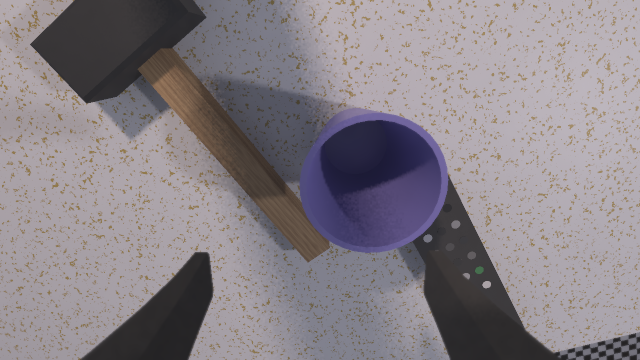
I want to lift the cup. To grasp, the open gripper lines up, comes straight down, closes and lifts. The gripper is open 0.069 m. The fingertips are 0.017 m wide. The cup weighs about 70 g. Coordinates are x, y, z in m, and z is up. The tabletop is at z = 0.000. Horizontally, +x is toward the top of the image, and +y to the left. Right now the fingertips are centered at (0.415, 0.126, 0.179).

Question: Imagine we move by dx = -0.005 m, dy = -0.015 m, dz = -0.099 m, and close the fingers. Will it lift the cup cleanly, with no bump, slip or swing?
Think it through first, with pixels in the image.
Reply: Open fingertips: (283, 183) and (403, 183)
Their height above the table: 0.080 m
Way in: clear.
The fingers overlap it by 0.019 m from their tips.
Width at the pads: 0.007 m
Once gripped, the pads press on it about 5° from head-on.
Weight: about 70 g
Center of mass: (362, 160), 0.036 m horizontally from the middle of where it's gripped
The pads can hold that.
Answer: Yes.
